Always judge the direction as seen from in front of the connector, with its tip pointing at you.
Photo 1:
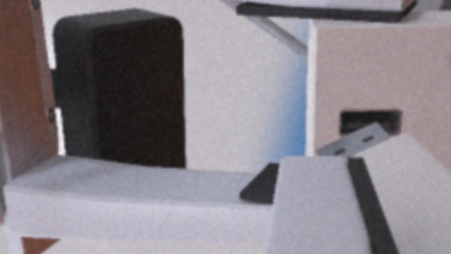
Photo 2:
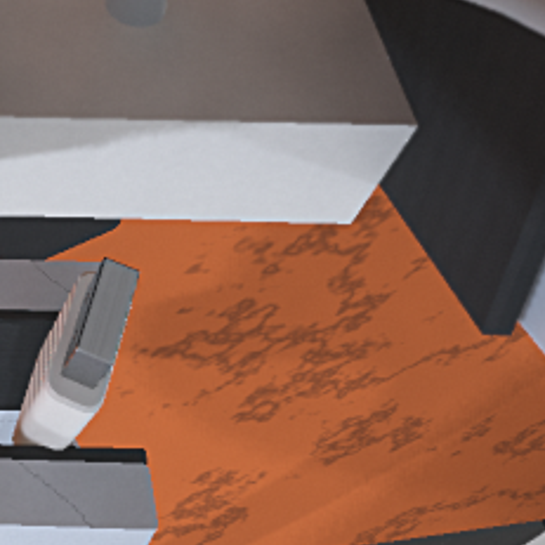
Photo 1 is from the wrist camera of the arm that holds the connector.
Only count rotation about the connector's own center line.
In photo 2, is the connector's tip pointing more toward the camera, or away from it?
toward

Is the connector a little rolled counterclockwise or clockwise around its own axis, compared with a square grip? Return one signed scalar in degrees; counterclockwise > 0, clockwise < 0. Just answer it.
-22

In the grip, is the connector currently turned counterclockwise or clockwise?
clockwise
